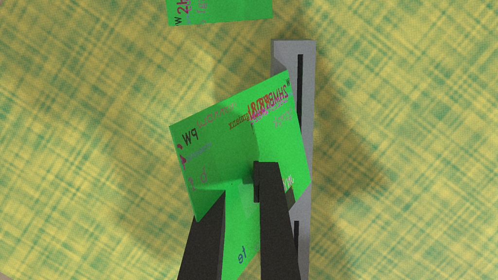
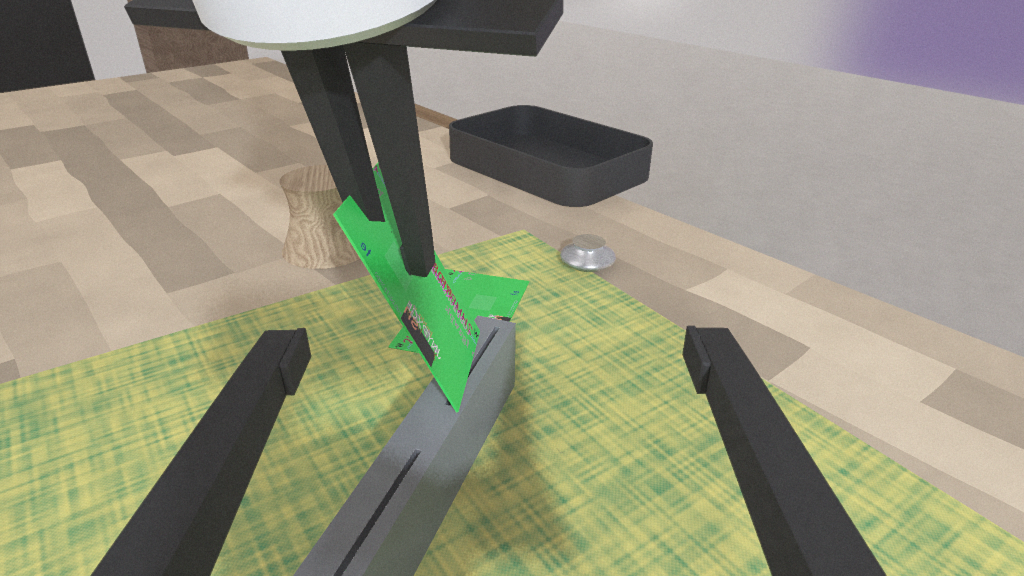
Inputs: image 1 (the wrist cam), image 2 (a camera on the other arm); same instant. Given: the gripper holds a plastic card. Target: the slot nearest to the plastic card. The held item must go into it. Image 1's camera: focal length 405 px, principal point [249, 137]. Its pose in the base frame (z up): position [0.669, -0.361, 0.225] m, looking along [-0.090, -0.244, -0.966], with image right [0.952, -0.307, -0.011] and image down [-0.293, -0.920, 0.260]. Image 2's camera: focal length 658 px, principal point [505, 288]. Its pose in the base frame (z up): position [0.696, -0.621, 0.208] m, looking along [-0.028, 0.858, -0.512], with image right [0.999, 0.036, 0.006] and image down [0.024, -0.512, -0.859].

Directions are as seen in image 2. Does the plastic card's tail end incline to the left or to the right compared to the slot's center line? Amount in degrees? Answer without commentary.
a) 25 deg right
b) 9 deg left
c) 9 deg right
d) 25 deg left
d
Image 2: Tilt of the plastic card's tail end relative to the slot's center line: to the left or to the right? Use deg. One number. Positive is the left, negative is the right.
25
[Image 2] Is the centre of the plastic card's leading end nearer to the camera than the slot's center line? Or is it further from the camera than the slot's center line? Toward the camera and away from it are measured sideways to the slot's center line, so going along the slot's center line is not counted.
Nearer
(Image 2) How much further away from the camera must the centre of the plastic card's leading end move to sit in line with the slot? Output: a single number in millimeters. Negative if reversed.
4.9
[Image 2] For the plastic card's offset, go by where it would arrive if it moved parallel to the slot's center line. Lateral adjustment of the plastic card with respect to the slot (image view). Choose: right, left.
Right
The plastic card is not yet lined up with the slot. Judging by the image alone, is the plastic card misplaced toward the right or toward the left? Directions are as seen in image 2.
Toward the left
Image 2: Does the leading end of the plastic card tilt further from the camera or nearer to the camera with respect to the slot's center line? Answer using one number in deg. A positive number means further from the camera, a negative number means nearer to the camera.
-6
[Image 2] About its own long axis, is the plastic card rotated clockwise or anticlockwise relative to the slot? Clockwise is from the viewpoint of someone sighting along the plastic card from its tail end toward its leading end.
Anticlockwise
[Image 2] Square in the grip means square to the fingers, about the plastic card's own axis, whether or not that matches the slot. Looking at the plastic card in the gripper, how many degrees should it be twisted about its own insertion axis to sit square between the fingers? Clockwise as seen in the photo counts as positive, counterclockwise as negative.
14°
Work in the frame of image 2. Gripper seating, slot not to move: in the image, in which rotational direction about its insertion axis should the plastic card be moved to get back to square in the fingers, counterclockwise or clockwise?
Clockwise
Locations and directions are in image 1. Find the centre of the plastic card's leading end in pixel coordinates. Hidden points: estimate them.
[299, 127]
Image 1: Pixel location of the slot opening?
[298, 115]
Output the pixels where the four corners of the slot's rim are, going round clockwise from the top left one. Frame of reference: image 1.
[297, 54], [302, 54], [300, 172], [295, 172]
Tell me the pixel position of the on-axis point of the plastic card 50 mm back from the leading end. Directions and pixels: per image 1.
[251, 169]
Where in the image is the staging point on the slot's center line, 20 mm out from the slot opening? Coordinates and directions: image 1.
[304, 126]
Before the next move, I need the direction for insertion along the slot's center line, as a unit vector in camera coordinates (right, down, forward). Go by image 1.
[0.01, -0.26, 0.97]
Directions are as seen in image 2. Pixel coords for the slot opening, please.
[474, 362]
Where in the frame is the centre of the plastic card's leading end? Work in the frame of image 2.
[469, 368]
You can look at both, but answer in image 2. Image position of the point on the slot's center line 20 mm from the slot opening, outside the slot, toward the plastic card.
[473, 322]
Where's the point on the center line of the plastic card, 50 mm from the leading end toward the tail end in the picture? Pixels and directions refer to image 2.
[409, 267]
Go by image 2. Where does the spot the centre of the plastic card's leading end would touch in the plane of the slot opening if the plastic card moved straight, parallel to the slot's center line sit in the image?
[469, 370]
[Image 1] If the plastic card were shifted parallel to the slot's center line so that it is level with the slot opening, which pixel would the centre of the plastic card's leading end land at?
[298, 127]
